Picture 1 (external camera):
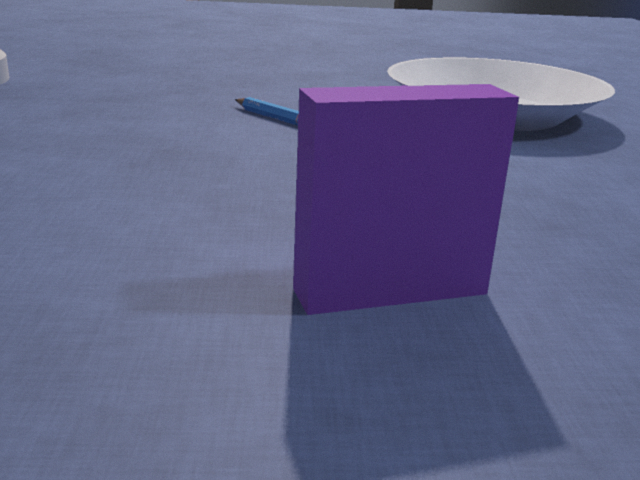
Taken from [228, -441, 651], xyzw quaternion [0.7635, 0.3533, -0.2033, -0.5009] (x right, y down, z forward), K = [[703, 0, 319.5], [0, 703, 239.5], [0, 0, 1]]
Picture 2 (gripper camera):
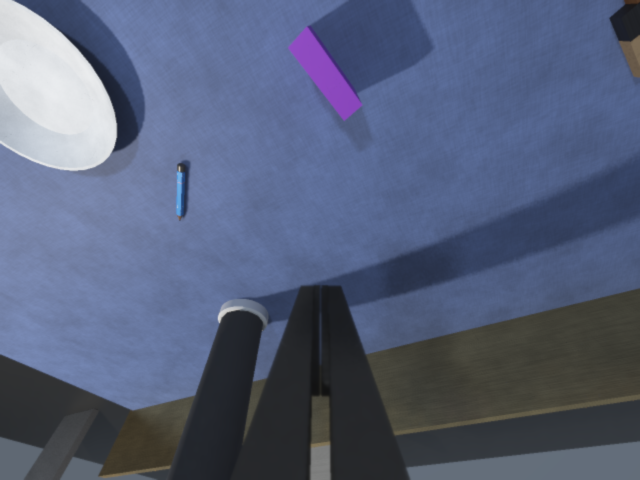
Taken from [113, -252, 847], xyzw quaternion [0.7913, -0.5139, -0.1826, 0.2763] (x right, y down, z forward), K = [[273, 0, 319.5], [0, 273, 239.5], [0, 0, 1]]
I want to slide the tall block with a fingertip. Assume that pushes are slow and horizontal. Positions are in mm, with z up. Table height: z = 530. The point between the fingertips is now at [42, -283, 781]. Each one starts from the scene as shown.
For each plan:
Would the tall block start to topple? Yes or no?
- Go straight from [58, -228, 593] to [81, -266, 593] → Yes
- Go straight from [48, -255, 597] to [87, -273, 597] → Yes
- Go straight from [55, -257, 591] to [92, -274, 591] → Yes
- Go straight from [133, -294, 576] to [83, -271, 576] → Yes
